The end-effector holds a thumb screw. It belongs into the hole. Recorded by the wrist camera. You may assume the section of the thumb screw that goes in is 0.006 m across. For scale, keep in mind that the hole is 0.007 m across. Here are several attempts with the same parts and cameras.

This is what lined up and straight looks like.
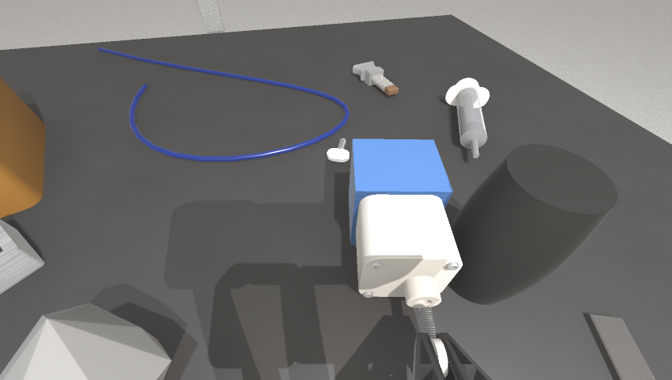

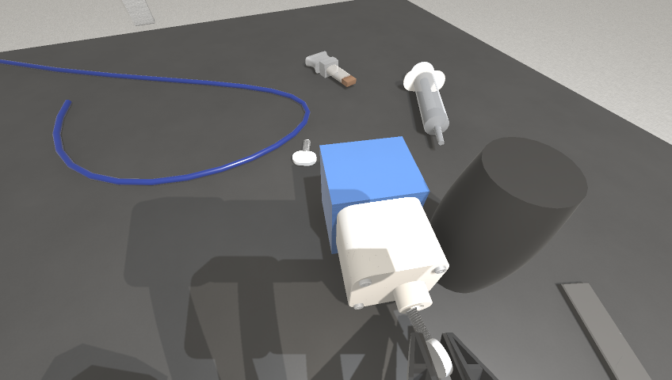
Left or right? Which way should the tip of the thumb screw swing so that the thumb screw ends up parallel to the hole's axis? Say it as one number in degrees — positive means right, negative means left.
10
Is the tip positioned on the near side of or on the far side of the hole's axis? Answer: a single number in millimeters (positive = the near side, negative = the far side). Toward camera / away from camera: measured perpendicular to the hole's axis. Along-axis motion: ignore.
2.7
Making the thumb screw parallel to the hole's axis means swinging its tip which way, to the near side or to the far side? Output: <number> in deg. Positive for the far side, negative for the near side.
7

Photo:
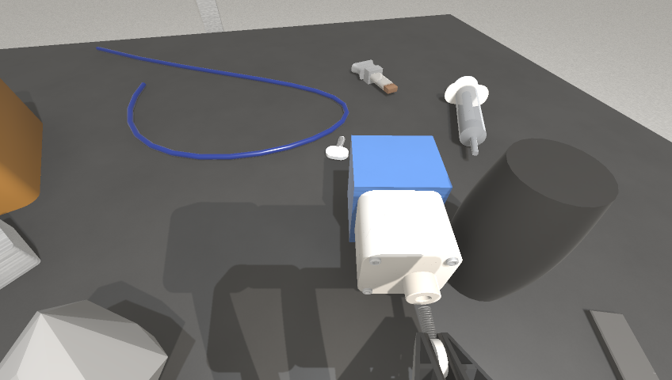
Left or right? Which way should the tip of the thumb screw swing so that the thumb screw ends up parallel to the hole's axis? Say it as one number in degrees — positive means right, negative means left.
1
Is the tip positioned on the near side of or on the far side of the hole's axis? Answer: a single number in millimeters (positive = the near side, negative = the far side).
-1.8
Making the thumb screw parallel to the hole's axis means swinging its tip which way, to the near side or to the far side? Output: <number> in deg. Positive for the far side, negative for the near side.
2
